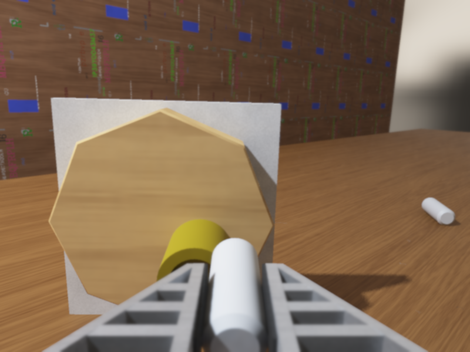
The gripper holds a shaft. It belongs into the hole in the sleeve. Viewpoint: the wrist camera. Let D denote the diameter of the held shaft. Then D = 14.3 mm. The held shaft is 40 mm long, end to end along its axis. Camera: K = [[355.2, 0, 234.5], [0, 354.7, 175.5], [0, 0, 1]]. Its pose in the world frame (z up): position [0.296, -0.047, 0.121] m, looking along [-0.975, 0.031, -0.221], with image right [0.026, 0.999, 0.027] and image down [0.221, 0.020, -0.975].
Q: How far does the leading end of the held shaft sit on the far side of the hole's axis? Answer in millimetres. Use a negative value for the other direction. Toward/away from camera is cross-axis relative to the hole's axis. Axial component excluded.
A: -11.4
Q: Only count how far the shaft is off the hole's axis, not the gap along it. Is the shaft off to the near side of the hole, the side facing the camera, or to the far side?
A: near
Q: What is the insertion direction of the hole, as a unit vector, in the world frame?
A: [-1.00, 0.00, 0.00]
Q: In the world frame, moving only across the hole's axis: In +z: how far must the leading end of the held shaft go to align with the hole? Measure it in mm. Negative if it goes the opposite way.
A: -10.8
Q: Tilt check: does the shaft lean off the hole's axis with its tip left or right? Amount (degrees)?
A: Right, 1°
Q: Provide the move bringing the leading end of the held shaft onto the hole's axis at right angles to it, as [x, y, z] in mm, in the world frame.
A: [0.0, -12.9, -10.8]
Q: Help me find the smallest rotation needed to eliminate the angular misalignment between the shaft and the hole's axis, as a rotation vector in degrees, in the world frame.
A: [0, -3, 1]
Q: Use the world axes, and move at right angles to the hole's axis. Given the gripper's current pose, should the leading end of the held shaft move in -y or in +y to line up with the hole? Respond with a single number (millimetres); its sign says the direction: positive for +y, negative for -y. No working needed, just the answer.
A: -12.9
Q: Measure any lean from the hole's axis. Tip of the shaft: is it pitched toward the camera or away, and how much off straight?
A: Toward, 3°
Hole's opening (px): [194, 283]
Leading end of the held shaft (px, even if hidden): [235, 256]
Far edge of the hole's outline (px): [193, 306]
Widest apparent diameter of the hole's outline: 52 px
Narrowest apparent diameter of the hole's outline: 47 px
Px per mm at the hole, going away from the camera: 2.8
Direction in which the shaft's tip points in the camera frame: [0.00, -0.26, 0.96]
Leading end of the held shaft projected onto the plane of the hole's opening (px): [234, 253]
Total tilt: 3°
